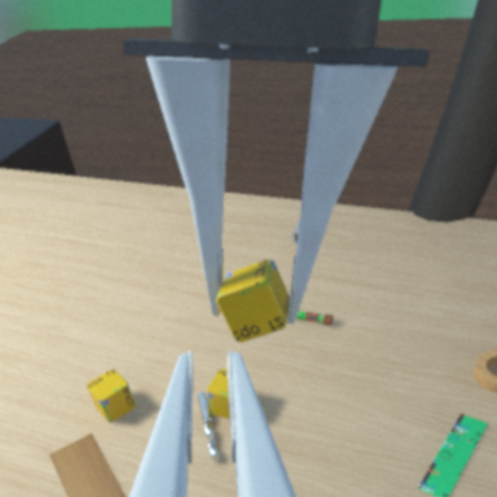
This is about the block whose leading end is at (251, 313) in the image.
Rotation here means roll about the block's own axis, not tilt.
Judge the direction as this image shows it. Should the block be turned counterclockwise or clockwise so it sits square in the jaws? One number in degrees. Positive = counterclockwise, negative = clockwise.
-27
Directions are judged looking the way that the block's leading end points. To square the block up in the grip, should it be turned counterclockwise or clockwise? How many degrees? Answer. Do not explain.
27 degrees counterclockwise
